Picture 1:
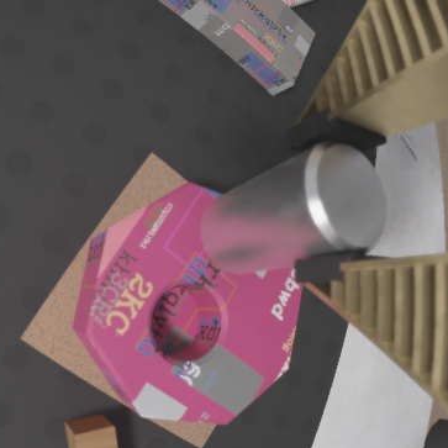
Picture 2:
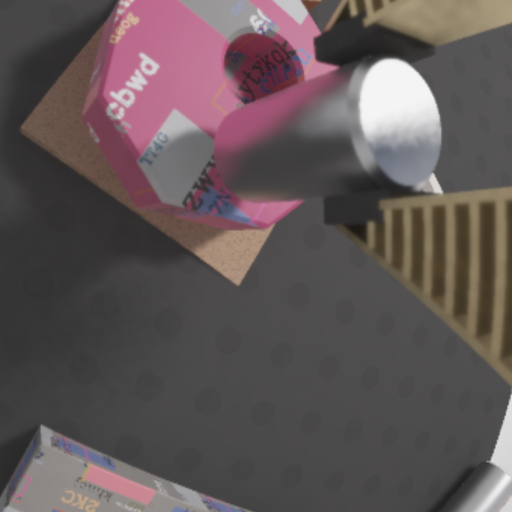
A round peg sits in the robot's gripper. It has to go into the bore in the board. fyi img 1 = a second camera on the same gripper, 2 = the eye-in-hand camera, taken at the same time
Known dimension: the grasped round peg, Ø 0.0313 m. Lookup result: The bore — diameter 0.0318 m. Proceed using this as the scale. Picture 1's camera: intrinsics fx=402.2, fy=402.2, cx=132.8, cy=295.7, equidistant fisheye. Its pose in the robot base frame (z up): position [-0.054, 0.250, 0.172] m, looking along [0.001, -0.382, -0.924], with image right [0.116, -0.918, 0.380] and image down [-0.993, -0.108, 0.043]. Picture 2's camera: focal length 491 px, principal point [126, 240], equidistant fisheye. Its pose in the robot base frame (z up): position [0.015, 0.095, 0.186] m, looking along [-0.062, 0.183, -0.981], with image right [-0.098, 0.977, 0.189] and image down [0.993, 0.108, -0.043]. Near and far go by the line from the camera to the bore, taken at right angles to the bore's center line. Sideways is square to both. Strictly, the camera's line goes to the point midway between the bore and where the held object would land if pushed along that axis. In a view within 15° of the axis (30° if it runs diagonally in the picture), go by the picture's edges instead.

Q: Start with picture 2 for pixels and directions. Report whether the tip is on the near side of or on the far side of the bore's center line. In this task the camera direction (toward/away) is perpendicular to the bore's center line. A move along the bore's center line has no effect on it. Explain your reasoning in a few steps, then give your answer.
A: Picture 2: tip at [253, 154], bore at [264, 70]
Picture 1: tip at [234, 234], bore at [190, 323]
Let g be the gap along the axis, d the offset away from picture 2's camera, and s the offset downward in picture 2
s ≈ 24.2 mm
In picture 2 it looks -17.1 mm out along the axis: 0.59 g + 0.8 d - 0.09 s = -17.1
In picture 1 it looks 12.9 mm out along the axis: 0.45 g - 0.72 d - 0.53 s = 12.9
Solving: g = 12.5 mm, d = -27.9 mm
Answer: near side

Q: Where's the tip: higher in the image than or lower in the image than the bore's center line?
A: lower

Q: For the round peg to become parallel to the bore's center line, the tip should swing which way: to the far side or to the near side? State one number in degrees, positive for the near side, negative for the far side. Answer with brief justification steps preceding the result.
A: Tip at [253, 154]
50 mm back along its center line: [363, 130]
If it were straight, that would be at [356, 122]
The difference has a component of 3.5 px to the far side
At about 3.0 px/mm, that's 3.5 / 3.0 = 1.2 mm
Its rear end leans asin(1.2 / 50) = 1° that way, so its tip points to the near side
Answer: -1

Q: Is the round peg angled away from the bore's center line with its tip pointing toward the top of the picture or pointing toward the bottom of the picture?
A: up

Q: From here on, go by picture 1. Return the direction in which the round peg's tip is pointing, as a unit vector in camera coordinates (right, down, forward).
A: [-0.28, 0.03, 0.96]

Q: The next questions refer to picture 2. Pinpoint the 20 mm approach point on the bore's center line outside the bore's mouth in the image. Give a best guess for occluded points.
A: [294, 52]

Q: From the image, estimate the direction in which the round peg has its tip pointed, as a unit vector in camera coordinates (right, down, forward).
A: [-0.29, -0.03, 0.96]

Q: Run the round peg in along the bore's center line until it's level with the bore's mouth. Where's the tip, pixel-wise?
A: [236, 160]

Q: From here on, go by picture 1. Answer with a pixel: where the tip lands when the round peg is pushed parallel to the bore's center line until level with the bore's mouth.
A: [218, 238]

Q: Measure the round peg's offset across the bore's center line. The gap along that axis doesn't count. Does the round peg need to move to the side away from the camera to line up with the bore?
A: No

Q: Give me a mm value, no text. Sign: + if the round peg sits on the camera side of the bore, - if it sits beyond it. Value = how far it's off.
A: -16.2
